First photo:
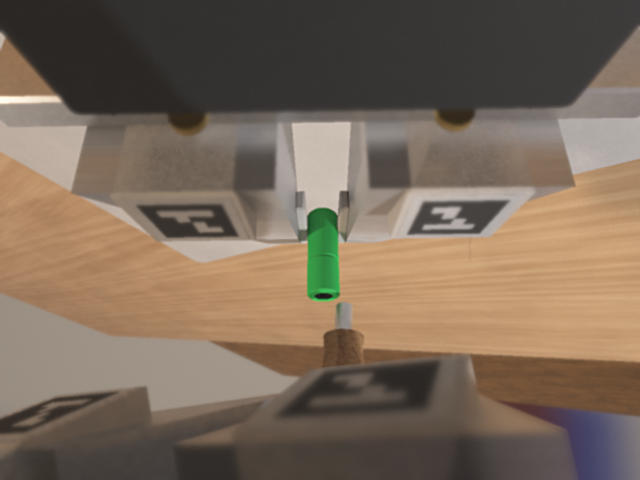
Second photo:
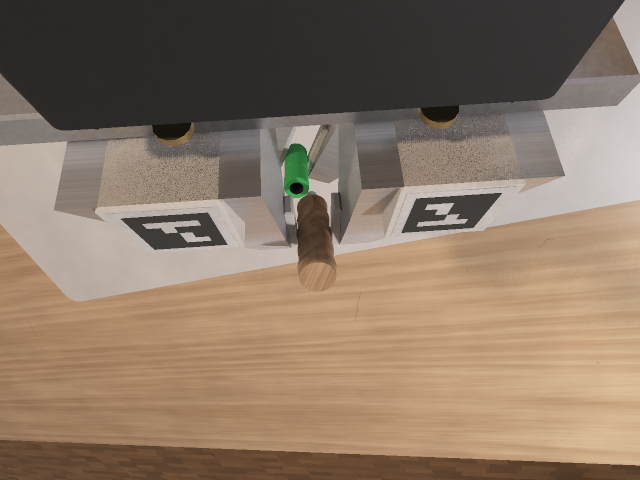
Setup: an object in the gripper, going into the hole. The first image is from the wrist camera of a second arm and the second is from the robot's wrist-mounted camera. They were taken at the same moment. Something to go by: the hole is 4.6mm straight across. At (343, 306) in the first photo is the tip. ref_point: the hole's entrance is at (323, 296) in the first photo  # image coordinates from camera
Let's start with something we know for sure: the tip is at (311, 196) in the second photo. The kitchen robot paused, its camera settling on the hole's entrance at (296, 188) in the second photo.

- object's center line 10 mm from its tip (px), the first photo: (343, 345)
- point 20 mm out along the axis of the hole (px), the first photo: (324, 381)
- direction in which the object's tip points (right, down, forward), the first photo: [0.04, -0.80, 0.60]
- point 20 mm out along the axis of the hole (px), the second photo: (297, 227)
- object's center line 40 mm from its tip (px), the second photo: (317, 271)
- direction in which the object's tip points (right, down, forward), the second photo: [-0.05, -0.53, 0.84]
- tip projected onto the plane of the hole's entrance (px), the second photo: (311, 191)
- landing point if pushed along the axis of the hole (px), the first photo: (343, 295)
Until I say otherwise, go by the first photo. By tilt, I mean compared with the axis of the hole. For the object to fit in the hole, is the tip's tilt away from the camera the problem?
Yes
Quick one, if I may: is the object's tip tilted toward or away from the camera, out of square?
Away
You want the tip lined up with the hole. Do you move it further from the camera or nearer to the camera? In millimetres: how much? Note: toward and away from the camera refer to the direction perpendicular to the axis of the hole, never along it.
further, 0.1 mm
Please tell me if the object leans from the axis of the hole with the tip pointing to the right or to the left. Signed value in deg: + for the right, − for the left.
3
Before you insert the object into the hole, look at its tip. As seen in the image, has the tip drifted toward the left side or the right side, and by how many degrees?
The right side, 3 degrees
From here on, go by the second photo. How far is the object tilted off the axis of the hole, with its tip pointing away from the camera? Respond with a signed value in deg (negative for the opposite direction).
8
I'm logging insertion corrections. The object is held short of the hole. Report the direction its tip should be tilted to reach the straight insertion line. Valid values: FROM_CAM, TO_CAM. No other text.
TO_CAM
